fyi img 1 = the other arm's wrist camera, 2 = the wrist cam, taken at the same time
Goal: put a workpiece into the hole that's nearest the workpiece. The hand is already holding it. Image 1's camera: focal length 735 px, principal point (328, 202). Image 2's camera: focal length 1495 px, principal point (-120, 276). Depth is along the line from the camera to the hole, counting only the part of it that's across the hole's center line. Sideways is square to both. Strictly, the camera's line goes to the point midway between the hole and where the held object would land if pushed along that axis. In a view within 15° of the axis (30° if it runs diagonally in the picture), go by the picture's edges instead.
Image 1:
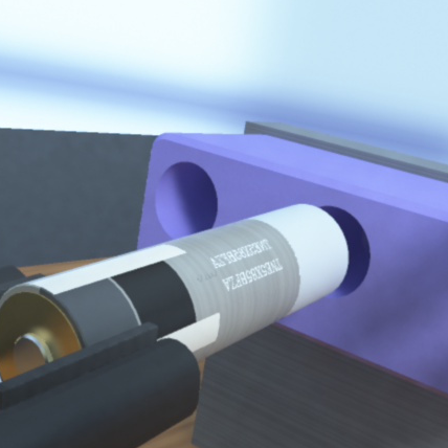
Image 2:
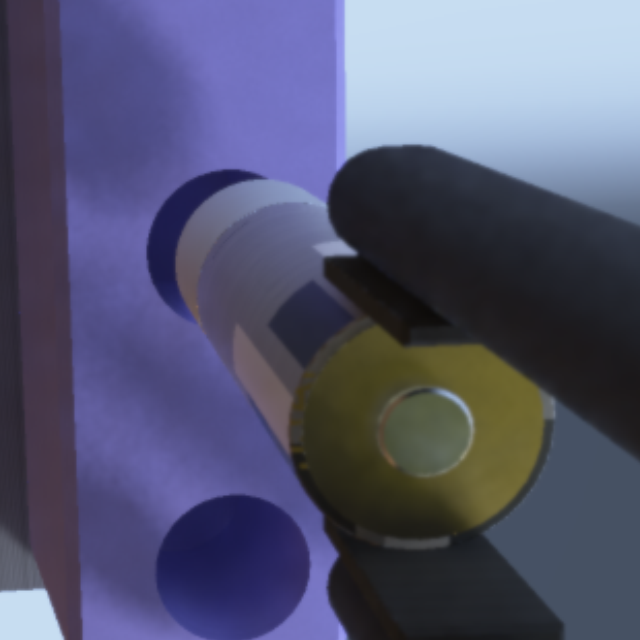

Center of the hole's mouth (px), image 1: (329, 252)
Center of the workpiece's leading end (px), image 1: (307, 251)
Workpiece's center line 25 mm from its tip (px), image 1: (237, 278)
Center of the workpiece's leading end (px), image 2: (259, 261)
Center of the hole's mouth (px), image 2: (227, 250)
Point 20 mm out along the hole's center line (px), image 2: (270, 276)
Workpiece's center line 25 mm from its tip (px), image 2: (301, 305)
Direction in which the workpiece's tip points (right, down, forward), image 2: [0.06, -0.20, 0.98]
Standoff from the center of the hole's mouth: 10.0 mm
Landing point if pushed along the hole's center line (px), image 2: (238, 249)
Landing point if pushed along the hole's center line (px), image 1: (330, 245)
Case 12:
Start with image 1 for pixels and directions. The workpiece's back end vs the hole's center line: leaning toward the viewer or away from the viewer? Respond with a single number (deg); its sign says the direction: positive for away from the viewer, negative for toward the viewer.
1
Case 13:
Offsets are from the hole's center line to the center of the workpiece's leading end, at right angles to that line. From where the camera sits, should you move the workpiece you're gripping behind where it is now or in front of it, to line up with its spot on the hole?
Behind
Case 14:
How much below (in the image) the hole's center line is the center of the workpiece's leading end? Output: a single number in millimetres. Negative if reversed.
-1.3
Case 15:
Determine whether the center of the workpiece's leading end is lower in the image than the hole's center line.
No
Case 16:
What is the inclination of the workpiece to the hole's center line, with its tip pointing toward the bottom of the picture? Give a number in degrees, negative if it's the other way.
-5
